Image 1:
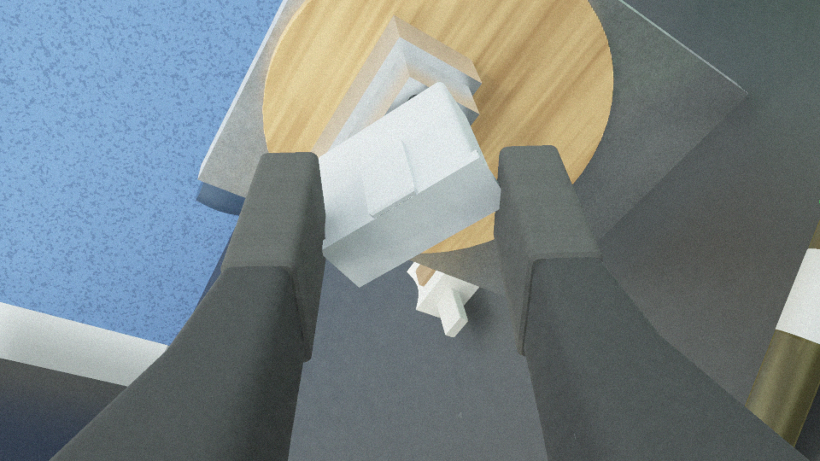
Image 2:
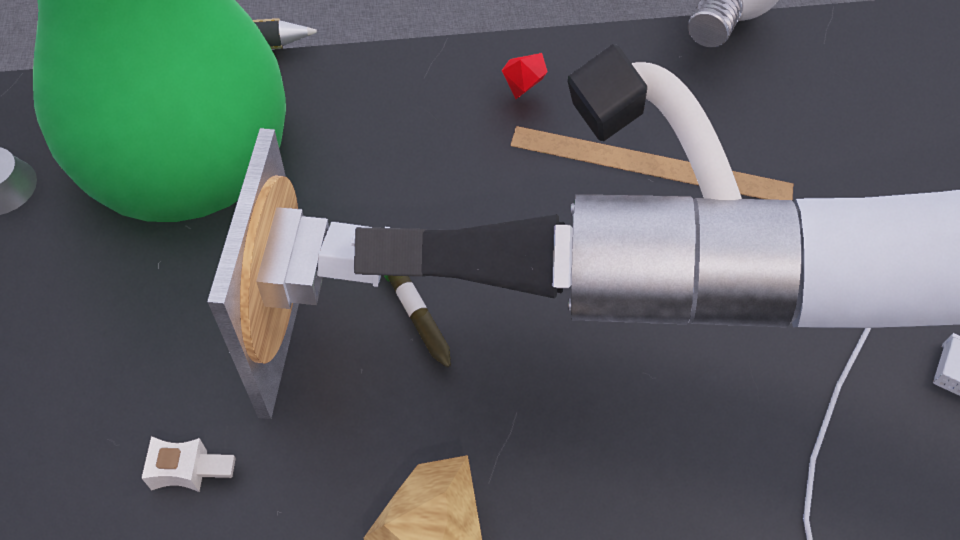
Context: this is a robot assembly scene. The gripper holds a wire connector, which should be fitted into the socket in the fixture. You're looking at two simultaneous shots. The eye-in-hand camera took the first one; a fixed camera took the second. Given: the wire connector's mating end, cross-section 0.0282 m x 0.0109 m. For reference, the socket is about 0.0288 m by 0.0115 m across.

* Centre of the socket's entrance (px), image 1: (398, 162)
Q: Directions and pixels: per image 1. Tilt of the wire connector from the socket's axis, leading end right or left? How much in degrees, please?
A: Left, 3°
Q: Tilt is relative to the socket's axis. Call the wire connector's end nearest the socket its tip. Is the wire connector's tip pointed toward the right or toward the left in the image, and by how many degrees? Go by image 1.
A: Toward the left, 3°
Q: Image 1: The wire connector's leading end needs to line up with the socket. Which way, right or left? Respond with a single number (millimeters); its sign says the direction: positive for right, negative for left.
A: 0.5
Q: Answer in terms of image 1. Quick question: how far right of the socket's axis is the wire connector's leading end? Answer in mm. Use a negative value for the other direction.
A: -0.5
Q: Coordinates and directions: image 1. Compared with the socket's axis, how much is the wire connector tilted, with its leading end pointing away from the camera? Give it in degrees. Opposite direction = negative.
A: -2
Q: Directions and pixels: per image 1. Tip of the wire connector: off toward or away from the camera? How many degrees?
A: Toward, 2°
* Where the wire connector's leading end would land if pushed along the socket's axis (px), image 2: (322, 248)
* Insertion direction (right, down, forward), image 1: [-0.12, -0.64, 0.76]
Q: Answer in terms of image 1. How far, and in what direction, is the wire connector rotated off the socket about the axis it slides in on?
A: 26 degrees clockwise
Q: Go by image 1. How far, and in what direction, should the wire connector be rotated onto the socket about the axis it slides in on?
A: 26 degrees counterclockwise
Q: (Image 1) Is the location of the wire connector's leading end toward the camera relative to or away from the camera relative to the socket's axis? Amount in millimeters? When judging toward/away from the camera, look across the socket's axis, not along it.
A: Toward, 5.9 mm
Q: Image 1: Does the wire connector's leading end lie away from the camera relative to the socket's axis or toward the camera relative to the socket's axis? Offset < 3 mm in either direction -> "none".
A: Toward
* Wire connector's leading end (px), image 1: (391, 139)
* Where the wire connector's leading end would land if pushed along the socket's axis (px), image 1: (391, 137)
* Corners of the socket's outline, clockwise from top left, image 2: (327, 226), (330, 241), (317, 298), (313, 283)
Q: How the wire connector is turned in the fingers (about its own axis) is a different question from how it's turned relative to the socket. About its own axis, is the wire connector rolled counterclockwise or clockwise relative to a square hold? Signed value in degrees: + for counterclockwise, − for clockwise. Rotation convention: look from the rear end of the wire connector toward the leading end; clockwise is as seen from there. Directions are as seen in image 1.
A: 30
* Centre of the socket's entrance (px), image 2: (322, 261)
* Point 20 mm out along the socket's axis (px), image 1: (410, 227)
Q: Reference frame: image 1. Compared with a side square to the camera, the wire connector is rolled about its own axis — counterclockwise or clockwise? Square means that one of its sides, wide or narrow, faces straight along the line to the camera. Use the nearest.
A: Counterclockwise
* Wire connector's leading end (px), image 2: (324, 248)
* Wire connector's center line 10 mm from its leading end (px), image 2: (348, 251)
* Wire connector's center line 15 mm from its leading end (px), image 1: (404, 188)
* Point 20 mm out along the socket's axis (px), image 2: (369, 266)
